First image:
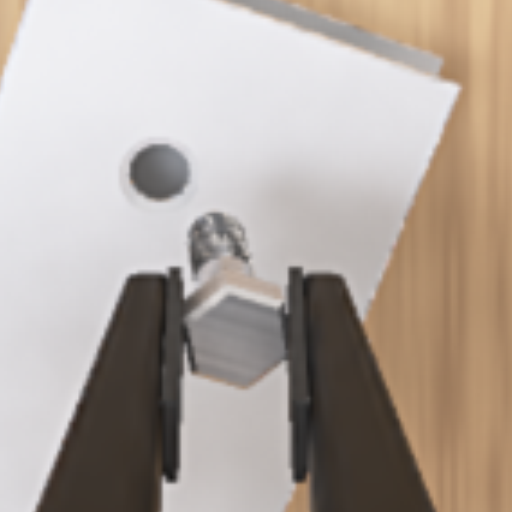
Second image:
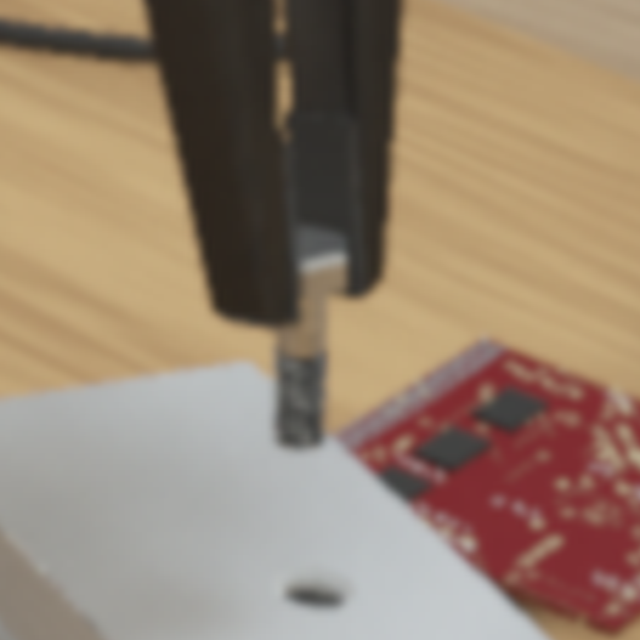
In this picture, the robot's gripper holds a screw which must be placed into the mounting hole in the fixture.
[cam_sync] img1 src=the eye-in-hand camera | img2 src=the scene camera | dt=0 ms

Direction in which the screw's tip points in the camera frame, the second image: [0.05, 0.93, 0.36]
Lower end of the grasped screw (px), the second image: (299, 439)
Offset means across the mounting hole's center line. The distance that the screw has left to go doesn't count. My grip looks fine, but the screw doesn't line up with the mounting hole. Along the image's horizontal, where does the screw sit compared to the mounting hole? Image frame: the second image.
To the left of it.
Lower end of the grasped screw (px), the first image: (215, 237)
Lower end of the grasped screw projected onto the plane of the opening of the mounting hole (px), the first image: (210, 180)
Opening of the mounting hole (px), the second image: (314, 587)
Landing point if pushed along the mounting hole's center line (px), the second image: (278, 601)
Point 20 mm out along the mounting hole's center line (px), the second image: (336, 429)
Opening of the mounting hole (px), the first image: (159, 176)
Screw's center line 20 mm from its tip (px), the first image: (233, 323)
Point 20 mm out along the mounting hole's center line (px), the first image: (159, 231)
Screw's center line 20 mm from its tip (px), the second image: (301, 274)
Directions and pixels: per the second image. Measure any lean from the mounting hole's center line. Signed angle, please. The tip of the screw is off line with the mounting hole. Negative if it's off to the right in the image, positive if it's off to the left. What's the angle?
-6°
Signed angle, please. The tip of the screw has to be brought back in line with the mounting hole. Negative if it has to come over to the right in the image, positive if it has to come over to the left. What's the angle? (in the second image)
6°
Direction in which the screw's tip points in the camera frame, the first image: [-0.09, -0.42, 0.90]
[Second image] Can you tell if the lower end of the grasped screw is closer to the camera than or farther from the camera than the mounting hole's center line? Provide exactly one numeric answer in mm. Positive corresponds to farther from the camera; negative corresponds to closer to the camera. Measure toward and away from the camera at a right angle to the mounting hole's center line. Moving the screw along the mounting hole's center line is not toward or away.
-4.3
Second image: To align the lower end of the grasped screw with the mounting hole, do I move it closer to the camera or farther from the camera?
Farther
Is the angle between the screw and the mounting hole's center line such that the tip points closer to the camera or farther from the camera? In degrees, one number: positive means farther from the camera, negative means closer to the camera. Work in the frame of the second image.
0
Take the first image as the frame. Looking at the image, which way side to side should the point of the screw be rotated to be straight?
Right
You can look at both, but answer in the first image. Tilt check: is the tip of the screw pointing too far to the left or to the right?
left
